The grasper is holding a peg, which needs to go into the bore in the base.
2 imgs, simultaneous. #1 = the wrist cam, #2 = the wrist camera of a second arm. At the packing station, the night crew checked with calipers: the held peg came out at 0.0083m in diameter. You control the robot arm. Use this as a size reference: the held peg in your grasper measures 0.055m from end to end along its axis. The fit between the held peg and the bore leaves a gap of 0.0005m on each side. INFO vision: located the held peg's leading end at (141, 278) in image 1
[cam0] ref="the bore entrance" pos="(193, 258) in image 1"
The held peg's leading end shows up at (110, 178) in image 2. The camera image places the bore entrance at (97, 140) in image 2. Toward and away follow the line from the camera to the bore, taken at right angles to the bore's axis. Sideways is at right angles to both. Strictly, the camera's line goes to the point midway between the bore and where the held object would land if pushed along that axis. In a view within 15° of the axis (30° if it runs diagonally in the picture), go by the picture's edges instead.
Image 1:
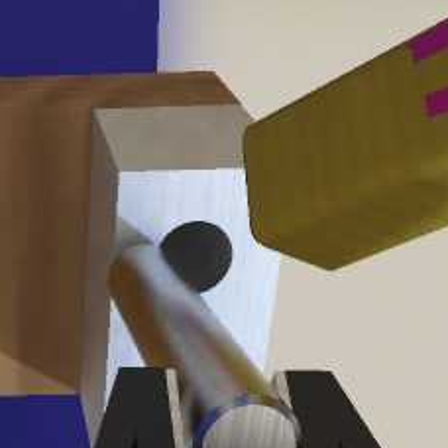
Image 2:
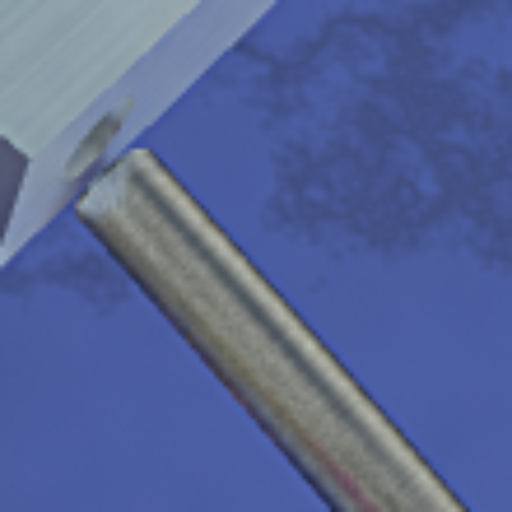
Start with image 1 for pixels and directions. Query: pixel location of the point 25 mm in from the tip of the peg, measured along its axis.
(177, 336)
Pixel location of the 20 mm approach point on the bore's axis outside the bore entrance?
(226, 326)
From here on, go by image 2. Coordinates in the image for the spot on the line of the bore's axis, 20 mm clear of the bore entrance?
(286, 304)
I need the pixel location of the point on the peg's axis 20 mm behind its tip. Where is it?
(268, 358)
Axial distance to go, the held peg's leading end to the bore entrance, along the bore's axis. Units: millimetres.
1.6 mm
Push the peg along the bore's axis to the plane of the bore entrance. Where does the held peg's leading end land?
(95, 165)
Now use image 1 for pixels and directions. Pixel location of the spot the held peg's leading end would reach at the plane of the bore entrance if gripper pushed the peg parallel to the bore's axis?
(139, 273)
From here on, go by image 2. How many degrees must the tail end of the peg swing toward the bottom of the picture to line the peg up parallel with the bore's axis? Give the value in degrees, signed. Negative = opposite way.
-7
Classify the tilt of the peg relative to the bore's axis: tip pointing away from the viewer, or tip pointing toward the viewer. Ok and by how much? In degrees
4° away
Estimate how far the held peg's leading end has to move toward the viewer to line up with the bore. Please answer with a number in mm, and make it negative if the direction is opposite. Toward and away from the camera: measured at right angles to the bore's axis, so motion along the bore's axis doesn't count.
6.5
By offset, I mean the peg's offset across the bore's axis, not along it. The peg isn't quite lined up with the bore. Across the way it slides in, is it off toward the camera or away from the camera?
away
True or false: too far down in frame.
True
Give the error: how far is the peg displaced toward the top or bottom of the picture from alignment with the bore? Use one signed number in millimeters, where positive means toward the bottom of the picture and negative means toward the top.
+1.7 mm
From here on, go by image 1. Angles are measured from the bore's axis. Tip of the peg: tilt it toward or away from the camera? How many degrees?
Toward, 7°
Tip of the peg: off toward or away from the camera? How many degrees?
Away, 7°
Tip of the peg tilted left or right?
Left
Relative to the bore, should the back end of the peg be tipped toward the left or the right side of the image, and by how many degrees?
Toward the left side, 4 degrees
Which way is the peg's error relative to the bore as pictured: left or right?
Left
